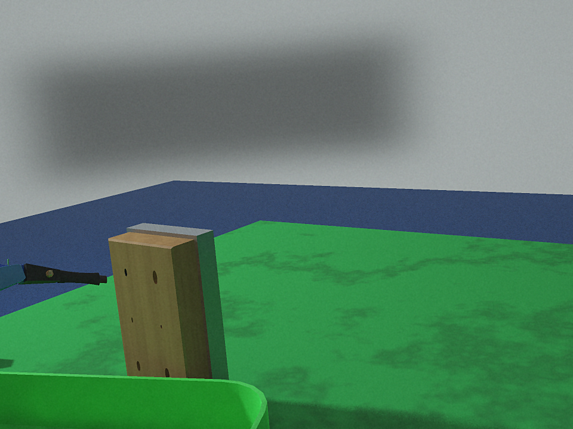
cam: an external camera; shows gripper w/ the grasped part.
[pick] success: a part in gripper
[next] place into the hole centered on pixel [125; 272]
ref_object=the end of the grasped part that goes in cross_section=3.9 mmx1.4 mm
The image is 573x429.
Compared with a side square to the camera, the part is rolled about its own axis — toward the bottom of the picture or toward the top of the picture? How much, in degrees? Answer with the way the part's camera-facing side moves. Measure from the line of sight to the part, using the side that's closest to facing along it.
Can't tell exactly from this view: somewhere between 45° up and 7° down. A closer look or another angle would help.
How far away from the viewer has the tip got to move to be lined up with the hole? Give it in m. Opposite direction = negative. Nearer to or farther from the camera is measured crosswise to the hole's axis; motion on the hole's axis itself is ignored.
0.0085
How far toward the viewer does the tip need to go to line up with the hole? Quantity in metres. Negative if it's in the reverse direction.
-0.0085
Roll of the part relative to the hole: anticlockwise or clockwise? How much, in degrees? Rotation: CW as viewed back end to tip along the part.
Unclear from this view: somewhere between 12° clockwise and 39° anticlockwise. I'd look again from closer, or from another side.
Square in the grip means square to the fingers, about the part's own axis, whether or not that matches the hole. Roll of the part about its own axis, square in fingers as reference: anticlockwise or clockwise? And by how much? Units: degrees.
Hard to tell from this view: somewhere between 34° clockwise and 18° anticlockwise. A closer look or another angle would help.
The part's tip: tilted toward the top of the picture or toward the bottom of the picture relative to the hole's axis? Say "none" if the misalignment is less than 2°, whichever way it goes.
Down
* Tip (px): (106, 279)
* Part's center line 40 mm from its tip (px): (31, 274)
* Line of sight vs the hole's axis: 53°
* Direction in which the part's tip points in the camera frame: [0.64, 0.13, 0.75]
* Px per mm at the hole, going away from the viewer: 1.2
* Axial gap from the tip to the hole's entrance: 0.0188 m
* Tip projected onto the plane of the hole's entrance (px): (135, 269)
